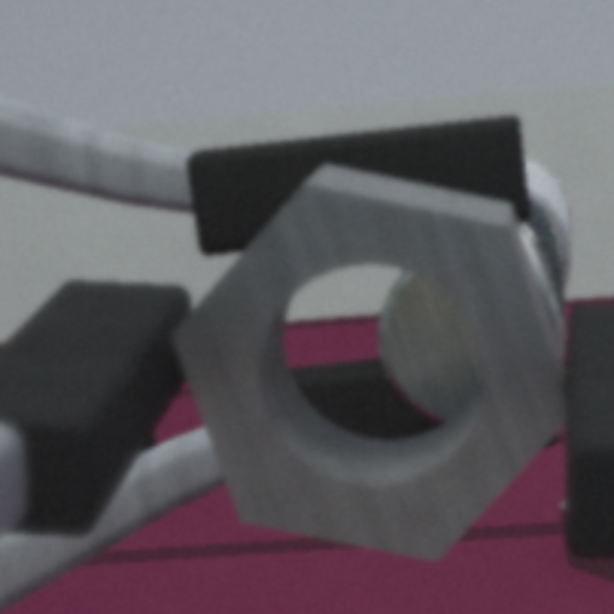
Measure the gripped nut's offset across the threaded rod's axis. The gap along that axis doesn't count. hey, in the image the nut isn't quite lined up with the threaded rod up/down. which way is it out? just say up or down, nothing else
up
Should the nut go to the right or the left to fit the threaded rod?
It should go to the right.
